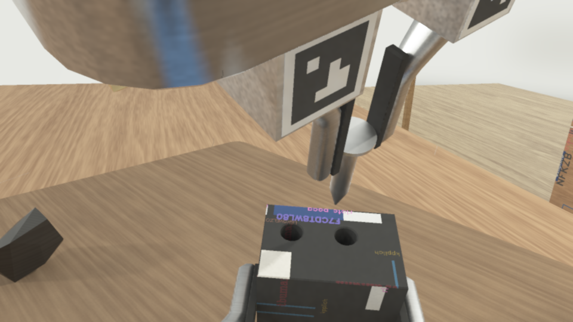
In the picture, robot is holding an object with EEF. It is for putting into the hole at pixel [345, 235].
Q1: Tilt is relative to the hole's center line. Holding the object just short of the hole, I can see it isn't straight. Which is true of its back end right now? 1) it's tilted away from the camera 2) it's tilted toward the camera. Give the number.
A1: 2

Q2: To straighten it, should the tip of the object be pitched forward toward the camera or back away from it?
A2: The tip should be pitched forward toward the camera.

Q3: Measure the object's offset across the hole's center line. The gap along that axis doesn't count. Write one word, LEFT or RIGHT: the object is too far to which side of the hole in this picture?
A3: LEFT

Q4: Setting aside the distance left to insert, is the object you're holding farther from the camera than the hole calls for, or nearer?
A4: Farther

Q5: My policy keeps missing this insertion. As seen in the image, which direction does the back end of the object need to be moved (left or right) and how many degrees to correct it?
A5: Left, 2 degrees
